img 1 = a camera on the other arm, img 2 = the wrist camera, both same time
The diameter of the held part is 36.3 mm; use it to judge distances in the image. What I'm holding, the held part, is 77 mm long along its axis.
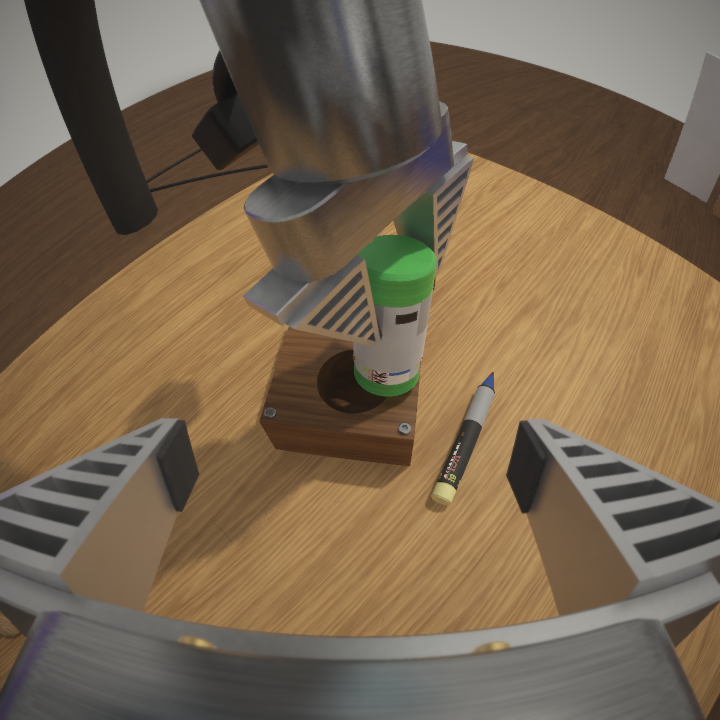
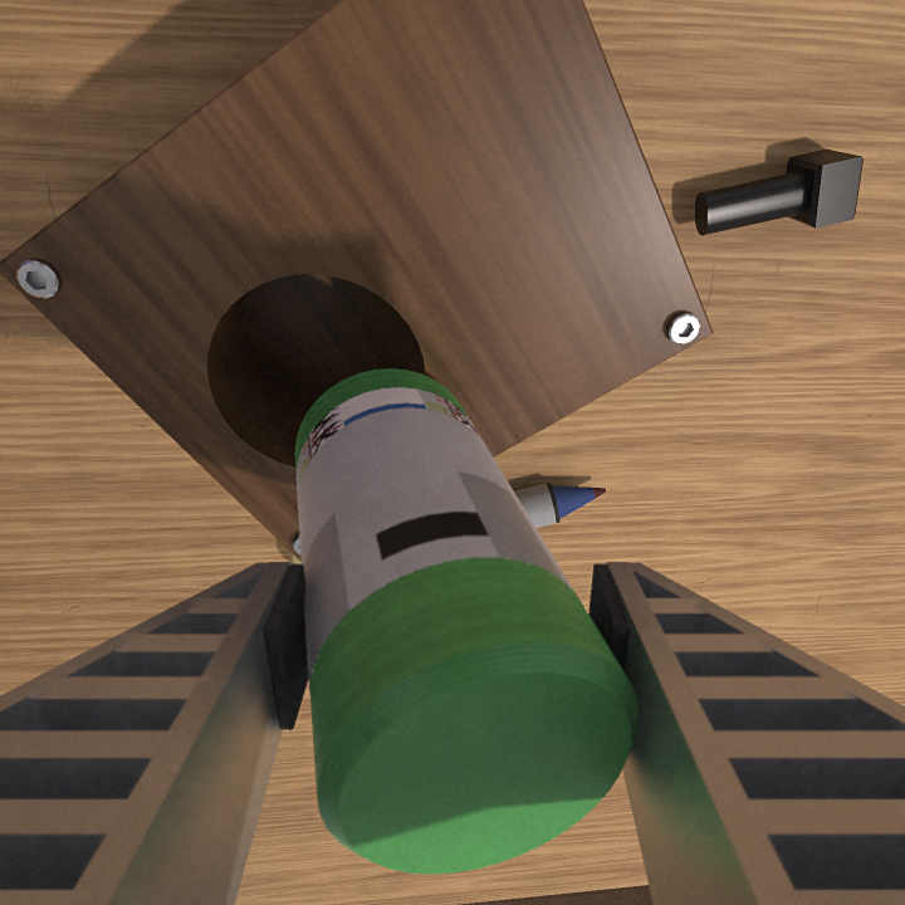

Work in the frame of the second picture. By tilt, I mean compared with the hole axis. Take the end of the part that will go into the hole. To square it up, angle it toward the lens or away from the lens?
Toward the lens
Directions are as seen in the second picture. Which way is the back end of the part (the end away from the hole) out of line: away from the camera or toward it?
Toward it
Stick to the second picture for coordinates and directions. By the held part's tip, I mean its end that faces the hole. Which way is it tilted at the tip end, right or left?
left
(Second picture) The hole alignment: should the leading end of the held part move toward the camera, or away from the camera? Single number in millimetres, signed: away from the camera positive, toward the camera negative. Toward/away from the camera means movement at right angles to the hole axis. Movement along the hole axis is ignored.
-11
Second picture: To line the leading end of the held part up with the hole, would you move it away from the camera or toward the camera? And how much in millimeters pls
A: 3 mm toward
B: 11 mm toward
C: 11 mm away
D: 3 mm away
B
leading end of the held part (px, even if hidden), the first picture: [386, 373]
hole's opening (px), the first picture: [354, 379]
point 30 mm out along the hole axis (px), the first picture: [350, 347]
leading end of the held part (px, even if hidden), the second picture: [384, 447]
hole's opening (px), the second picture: [319, 381]
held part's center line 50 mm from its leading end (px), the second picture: [436, 609]
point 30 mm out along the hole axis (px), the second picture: [304, 459]
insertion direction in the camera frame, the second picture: [-0.11, -0.53, 0.84]
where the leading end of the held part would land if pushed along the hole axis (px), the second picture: [384, 435]
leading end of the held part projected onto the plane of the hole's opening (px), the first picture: [386, 377]
